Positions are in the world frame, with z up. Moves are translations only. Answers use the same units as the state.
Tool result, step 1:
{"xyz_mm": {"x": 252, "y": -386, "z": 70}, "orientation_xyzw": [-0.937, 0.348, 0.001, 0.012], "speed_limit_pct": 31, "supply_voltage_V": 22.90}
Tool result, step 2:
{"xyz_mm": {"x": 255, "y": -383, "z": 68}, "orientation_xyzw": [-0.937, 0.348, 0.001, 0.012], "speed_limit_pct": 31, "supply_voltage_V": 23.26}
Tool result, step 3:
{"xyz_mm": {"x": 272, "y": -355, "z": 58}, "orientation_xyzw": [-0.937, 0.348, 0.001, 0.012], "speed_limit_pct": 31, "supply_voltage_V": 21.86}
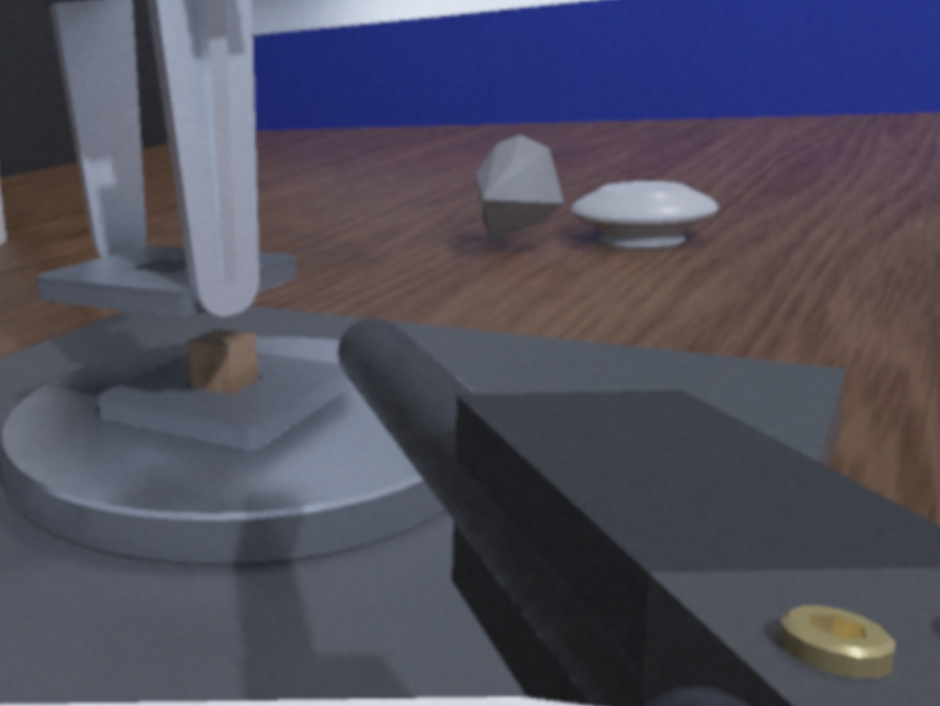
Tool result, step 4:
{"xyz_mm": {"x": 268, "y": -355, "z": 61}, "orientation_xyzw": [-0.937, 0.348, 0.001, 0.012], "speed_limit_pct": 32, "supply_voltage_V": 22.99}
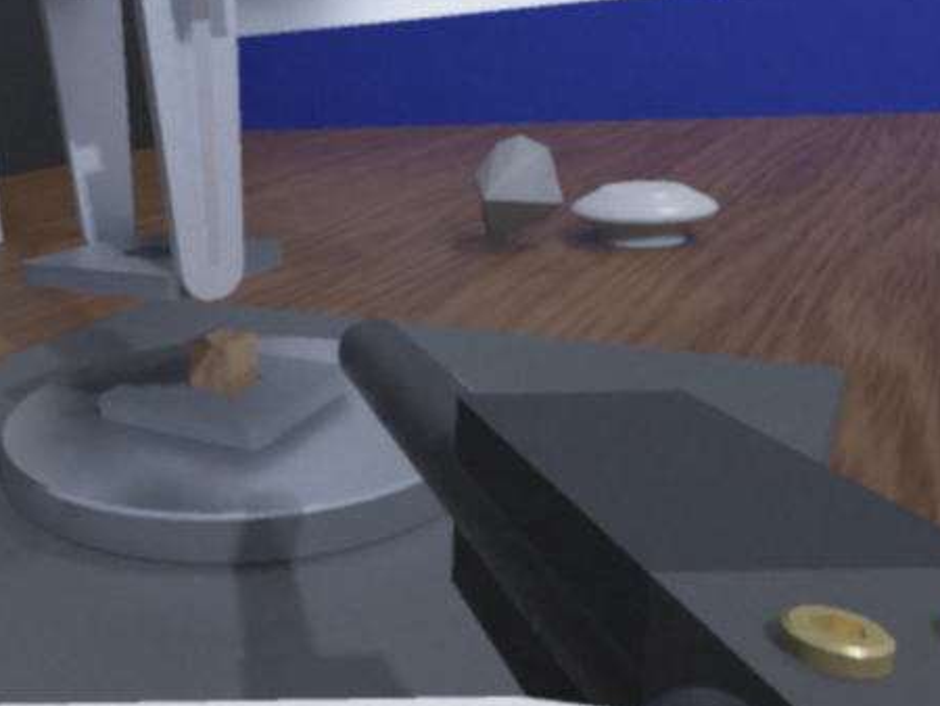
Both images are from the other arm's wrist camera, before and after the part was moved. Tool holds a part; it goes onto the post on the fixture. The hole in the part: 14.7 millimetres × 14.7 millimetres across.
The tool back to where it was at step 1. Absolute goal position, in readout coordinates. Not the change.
{"x": 252, "y": -386, "z": 70}
